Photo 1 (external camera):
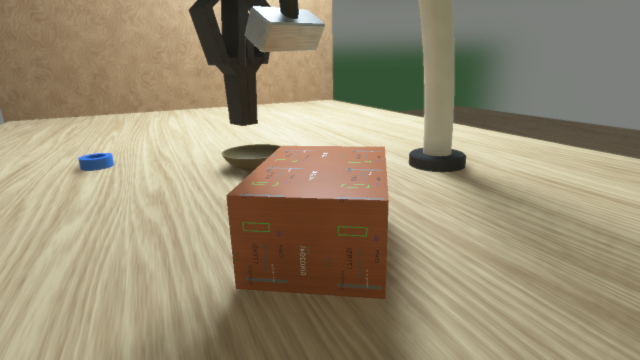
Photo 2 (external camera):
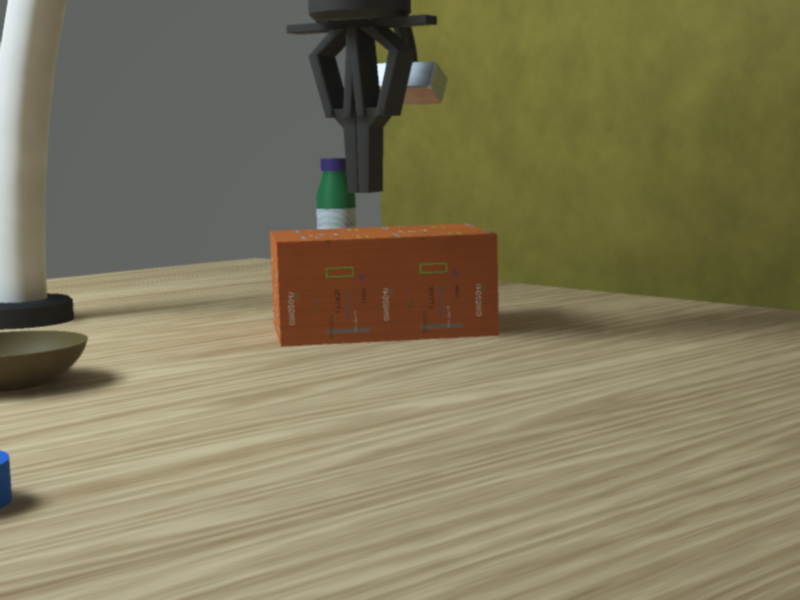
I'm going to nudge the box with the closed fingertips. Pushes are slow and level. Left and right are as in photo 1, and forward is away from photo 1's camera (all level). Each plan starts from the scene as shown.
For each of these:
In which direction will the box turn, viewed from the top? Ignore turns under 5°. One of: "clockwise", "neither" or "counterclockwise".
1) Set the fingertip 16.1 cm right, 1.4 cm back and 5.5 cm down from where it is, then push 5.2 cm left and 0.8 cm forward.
counterclockwise
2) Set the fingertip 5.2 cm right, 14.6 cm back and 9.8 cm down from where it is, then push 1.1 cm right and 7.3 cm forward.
neither
